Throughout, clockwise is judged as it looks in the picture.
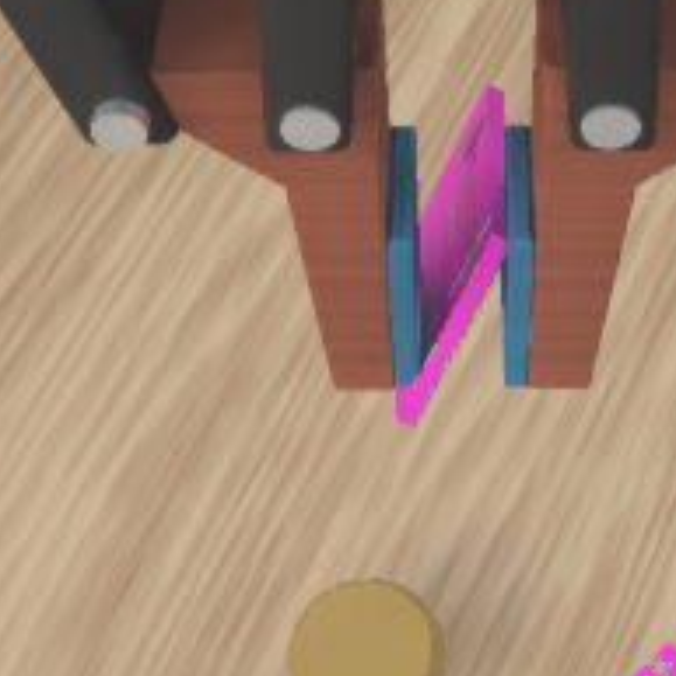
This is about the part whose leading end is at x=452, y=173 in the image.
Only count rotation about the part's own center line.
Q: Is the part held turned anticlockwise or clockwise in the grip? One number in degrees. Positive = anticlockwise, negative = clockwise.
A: -24
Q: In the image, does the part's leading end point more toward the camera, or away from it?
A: away
